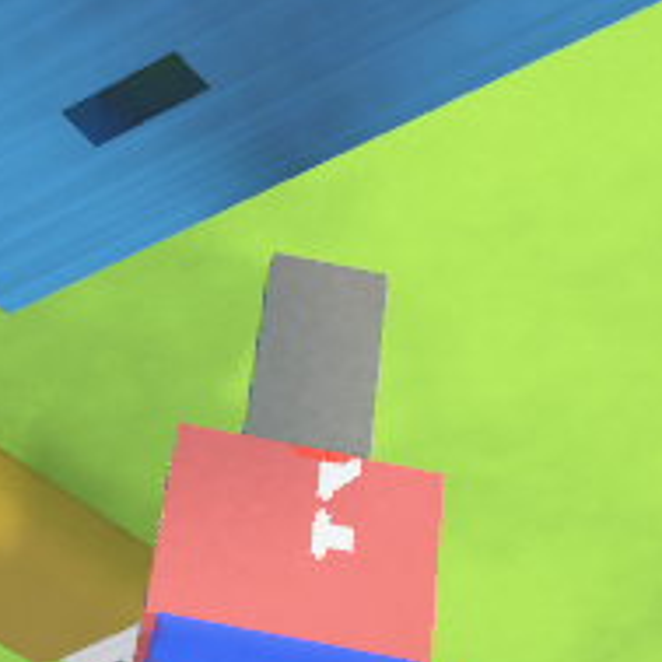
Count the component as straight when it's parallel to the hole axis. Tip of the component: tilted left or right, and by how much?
Right by 7°
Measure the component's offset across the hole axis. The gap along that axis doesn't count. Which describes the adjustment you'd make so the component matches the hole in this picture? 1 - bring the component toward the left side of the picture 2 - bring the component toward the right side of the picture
1
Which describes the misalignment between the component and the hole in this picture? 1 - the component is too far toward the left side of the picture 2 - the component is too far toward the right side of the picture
2
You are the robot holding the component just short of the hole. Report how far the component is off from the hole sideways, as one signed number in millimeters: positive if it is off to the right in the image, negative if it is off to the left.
+11.5 mm
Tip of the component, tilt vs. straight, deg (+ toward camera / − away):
4°
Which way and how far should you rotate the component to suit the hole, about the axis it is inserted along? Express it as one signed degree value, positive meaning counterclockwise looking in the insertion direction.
+44°
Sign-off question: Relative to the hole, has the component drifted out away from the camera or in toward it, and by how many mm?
Out away from the camera, 13.4 mm
